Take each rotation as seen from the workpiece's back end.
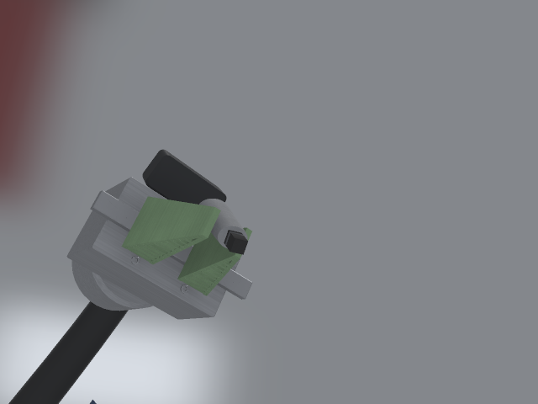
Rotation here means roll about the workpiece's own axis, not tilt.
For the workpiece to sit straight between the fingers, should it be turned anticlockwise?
yes

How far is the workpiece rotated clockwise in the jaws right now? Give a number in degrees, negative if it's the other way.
+17
